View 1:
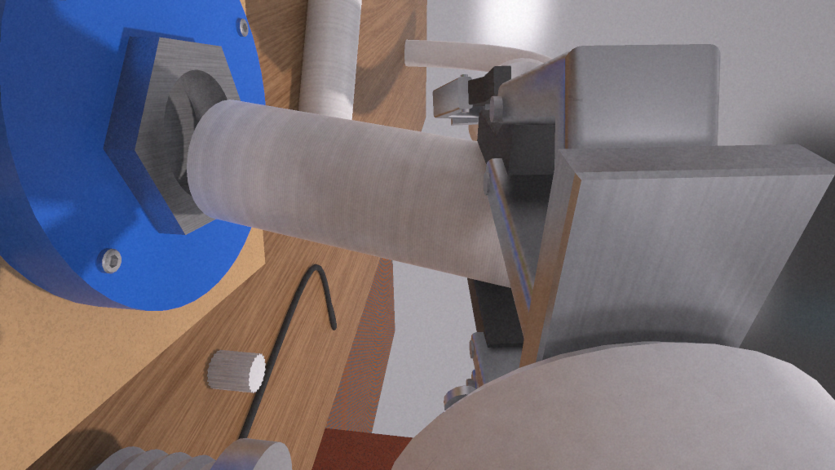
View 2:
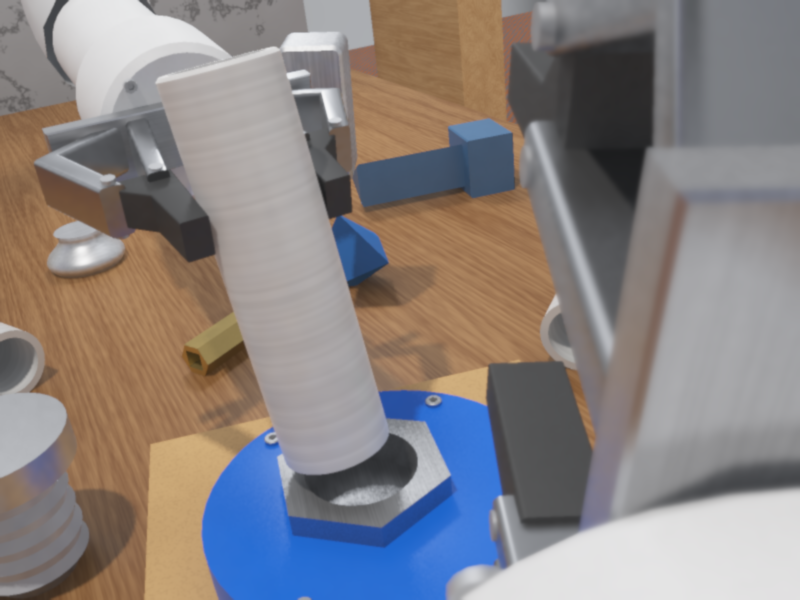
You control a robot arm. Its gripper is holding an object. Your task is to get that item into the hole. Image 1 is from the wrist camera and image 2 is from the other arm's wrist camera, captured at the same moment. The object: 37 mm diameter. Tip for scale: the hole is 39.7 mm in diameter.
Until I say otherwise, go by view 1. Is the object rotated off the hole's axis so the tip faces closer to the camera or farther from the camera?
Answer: Farther
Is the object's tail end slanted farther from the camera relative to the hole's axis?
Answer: No
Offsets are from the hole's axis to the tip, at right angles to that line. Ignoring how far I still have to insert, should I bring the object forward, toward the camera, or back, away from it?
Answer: I should bring it back.
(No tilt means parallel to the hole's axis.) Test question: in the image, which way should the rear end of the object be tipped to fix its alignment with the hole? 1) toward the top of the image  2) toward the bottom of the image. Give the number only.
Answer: 1
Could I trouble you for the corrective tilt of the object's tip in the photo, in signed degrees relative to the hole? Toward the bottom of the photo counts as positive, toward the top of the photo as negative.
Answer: +7.2°
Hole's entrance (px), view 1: [204, 136]
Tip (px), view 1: [229, 160]
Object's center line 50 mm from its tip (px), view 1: [380, 191]
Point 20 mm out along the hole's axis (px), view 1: [265, 139]
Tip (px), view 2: [336, 442]
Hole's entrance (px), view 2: [361, 465]
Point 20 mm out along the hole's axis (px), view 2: [353, 418]
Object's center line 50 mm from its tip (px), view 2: [295, 311]
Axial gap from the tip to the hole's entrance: 9.4 mm
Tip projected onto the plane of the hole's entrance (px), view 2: [340, 464]
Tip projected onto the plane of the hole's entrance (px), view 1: [200, 159]
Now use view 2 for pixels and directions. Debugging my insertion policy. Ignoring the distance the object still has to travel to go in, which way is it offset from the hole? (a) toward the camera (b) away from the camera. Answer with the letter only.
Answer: b
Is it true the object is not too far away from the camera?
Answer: No
